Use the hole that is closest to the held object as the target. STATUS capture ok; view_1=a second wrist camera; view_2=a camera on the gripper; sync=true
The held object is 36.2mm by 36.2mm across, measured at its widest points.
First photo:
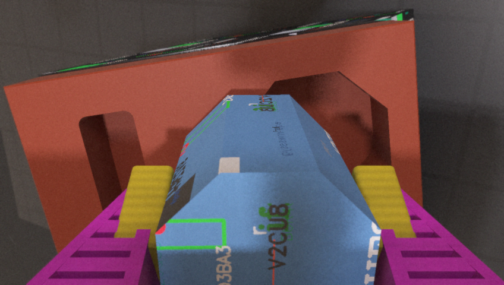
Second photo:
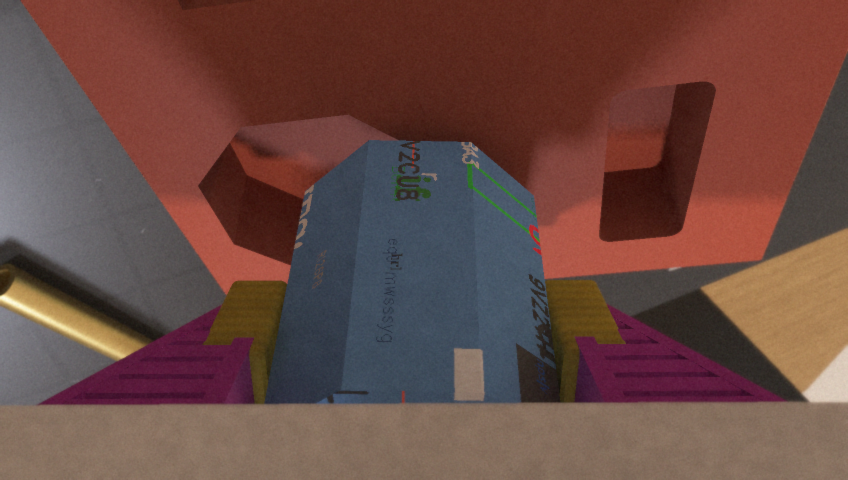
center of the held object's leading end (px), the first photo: [258, 162]
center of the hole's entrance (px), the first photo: [315, 149]
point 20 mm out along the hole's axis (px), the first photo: [328, 175]
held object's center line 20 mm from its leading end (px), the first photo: [261, 202]
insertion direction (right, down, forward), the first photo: [0.00, -0.28, 0.96]
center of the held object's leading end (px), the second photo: [419, 226]
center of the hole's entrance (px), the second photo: [328, 205]
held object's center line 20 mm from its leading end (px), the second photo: [416, 324]
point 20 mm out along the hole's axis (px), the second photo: [318, 304]
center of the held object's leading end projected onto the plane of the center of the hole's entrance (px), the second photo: [419, 198]
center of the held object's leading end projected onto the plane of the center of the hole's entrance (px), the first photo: [257, 155]
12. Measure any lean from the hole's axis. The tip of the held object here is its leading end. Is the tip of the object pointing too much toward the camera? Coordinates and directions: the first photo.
Yes
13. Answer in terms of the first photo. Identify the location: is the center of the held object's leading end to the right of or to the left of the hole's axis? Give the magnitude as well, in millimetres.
15.6 mm left
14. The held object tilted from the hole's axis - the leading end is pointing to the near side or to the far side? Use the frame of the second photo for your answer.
far side
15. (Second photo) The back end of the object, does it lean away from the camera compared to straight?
No
